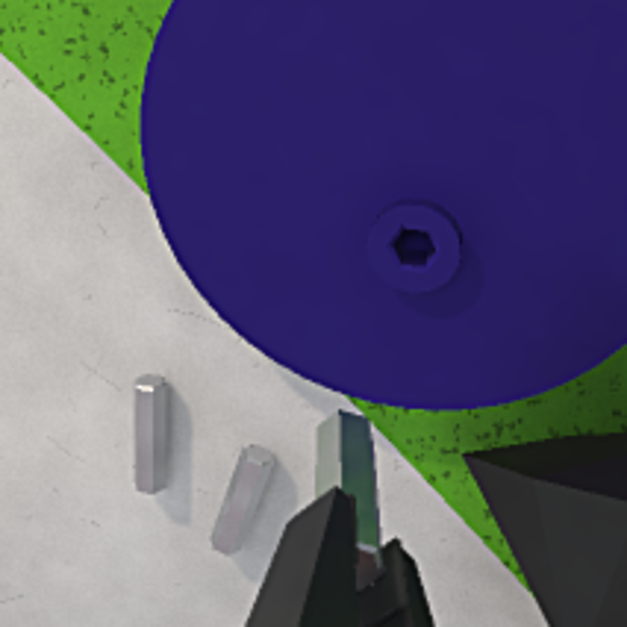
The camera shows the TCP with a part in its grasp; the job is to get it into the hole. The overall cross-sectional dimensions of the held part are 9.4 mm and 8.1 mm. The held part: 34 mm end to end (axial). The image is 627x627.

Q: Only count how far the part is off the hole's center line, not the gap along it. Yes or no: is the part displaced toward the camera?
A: Yes
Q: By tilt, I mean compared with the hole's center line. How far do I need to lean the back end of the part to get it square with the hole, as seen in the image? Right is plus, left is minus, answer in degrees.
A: -11°
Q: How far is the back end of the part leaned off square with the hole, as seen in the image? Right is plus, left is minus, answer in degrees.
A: 11°
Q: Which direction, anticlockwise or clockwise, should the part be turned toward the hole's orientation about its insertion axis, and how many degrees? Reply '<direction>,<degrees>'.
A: anticlockwise,17
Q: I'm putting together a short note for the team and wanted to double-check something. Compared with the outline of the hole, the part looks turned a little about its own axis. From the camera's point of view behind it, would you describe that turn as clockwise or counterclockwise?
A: Clockwise
